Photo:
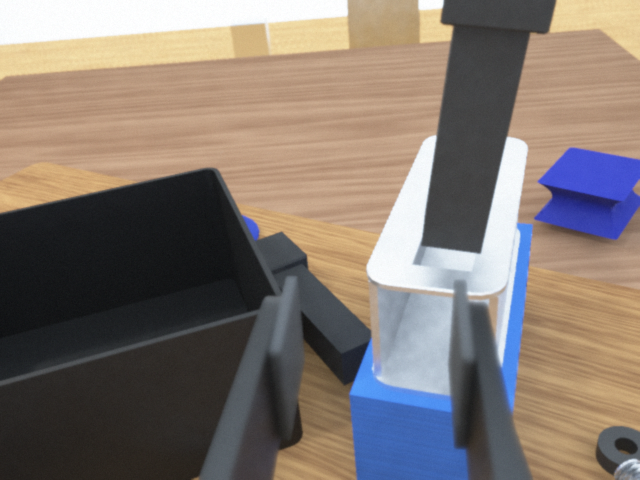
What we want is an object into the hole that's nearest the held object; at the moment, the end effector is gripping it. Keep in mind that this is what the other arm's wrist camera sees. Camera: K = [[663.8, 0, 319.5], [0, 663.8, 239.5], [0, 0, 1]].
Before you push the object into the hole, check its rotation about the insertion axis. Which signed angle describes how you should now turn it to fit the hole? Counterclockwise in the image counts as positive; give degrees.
-7.3°
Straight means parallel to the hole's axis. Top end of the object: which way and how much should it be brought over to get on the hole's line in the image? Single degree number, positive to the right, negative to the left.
-7.4°
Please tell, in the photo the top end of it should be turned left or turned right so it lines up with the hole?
left
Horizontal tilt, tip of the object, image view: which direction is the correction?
Right
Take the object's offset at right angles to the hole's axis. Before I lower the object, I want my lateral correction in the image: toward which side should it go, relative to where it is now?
The left.
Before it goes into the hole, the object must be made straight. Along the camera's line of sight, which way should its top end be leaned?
Away from the camera
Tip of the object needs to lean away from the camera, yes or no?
No
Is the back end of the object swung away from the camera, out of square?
No
